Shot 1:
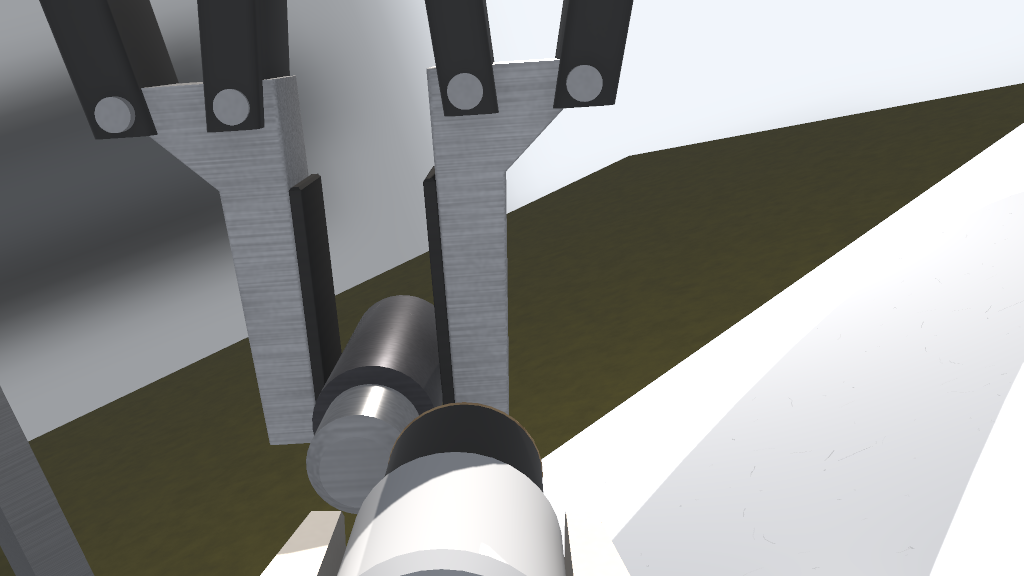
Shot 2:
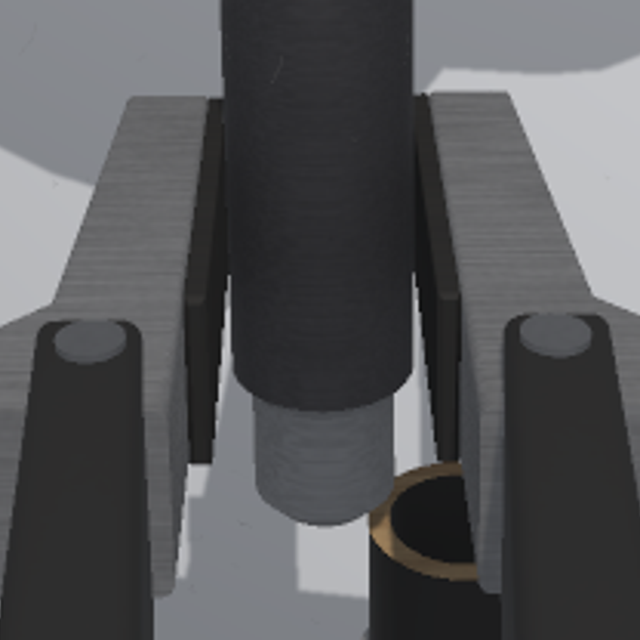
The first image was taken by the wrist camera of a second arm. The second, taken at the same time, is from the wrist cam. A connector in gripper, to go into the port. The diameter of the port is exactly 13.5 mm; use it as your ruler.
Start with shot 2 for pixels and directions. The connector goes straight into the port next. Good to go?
Not yet. Move the connector 12.6 mm to the right. Then push it straight in.
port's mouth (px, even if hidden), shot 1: (465, 475)
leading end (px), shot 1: (357, 472)
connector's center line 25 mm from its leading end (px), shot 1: (385, 394)
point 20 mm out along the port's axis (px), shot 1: (472, 408)
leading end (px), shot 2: (325, 496)
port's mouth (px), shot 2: (462, 518)
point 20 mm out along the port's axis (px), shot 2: (464, 324)
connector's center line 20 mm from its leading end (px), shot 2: (321, 301)
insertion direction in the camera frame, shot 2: [0.02, 0.96, 0.29]
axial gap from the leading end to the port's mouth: 2.4 mm
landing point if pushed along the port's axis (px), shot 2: (325, 519)
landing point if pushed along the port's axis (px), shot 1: (354, 482)
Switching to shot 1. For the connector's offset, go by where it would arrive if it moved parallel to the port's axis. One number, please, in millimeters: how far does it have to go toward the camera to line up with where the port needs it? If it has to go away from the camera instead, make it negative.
+3.8 mm
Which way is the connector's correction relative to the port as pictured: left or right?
Right
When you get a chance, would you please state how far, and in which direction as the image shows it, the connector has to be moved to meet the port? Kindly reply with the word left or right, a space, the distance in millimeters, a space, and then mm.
right 12.0 mm
